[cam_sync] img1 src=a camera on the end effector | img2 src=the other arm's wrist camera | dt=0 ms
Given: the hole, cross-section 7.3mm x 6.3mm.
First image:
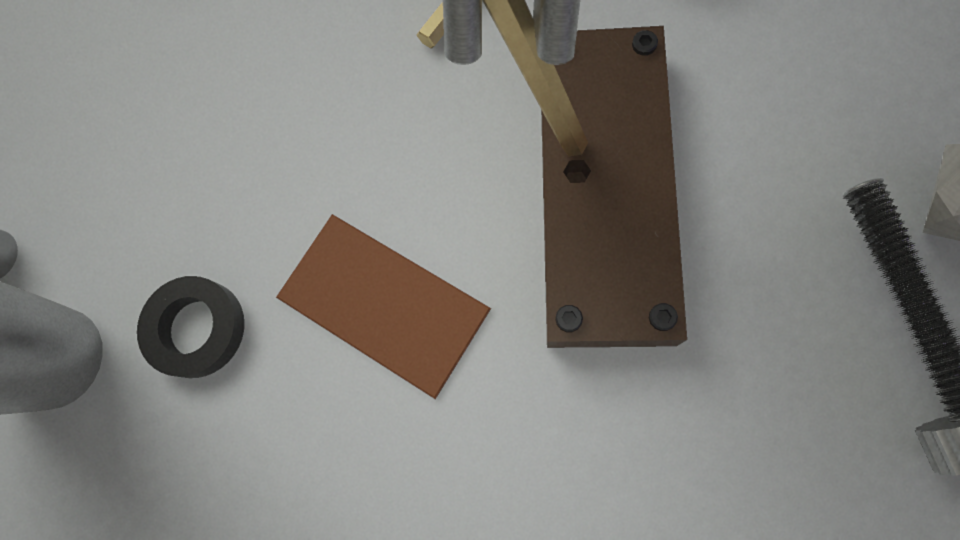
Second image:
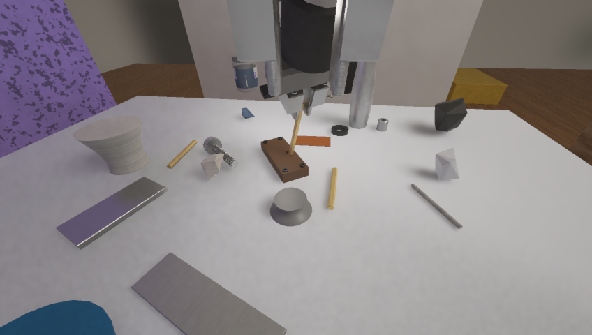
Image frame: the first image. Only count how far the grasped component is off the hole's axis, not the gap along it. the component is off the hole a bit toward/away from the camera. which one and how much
away, 7 mm
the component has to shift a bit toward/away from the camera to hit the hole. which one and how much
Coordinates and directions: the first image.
toward, 7 mm
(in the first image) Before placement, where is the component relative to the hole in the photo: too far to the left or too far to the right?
It's too far to the left.
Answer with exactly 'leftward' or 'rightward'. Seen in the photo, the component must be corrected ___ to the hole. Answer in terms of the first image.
rightward
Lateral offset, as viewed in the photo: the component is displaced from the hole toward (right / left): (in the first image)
Left
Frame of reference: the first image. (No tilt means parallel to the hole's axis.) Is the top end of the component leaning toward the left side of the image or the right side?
Left side
